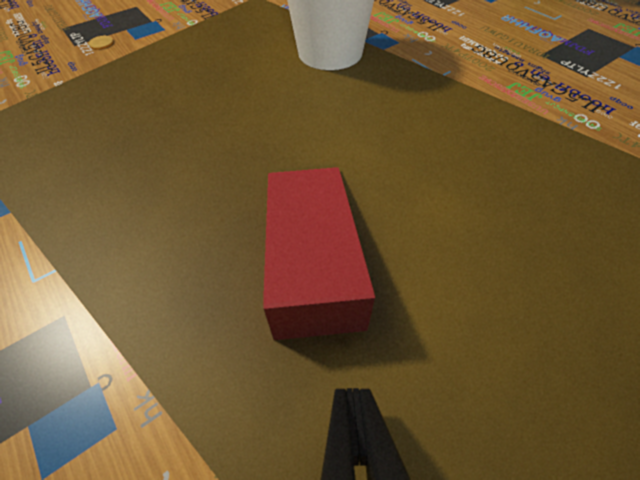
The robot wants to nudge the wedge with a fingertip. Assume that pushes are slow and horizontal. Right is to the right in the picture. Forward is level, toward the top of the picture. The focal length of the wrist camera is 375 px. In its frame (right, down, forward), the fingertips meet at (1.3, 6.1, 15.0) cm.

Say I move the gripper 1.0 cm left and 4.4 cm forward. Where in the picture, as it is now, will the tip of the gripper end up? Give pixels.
(325, 293)

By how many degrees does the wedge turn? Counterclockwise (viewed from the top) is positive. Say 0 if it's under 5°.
0
